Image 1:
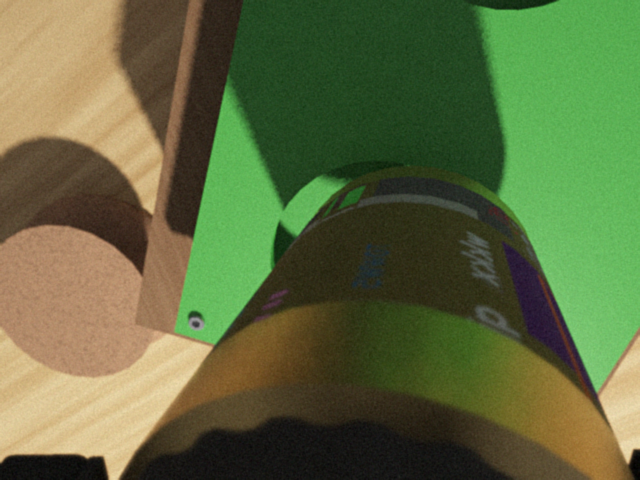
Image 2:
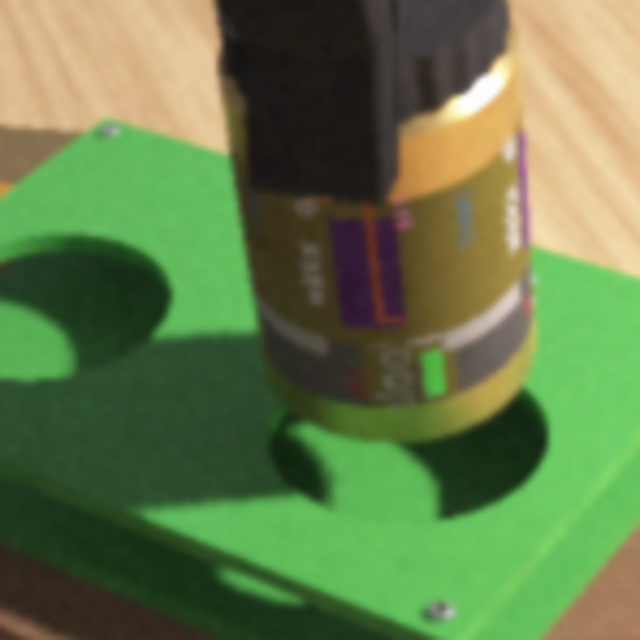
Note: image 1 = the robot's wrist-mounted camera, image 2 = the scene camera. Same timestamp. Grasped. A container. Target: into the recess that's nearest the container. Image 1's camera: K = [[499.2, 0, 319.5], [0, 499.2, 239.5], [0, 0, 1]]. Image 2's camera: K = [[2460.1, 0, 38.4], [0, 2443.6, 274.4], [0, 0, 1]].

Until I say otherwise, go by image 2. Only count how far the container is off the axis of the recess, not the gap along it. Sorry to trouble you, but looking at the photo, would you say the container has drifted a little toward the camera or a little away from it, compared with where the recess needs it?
away

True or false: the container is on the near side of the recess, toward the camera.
False

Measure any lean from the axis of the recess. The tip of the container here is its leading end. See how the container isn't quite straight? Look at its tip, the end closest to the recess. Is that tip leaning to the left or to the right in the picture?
Right

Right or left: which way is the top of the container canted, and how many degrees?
Left, 3 degrees

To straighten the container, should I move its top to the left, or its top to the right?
Top to the right

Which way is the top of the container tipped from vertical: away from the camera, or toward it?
toward

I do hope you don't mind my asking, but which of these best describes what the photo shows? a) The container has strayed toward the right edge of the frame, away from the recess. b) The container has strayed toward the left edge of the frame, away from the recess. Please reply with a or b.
b
